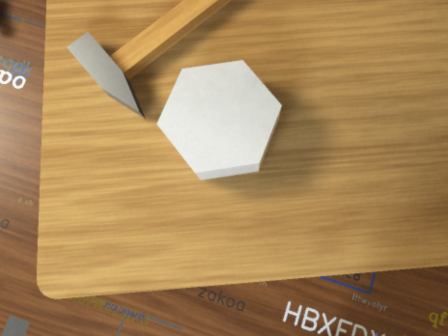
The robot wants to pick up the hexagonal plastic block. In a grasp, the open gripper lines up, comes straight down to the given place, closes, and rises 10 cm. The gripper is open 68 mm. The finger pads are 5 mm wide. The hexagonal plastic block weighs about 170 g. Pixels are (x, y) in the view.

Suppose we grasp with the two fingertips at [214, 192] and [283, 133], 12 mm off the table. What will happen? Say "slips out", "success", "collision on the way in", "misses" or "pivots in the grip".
slips out
